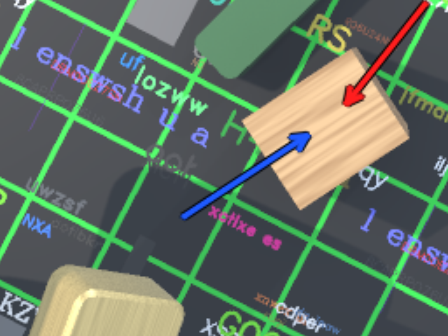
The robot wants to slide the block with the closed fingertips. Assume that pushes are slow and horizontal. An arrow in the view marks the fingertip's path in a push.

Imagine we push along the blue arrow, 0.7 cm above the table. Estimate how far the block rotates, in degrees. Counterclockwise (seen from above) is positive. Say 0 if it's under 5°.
0
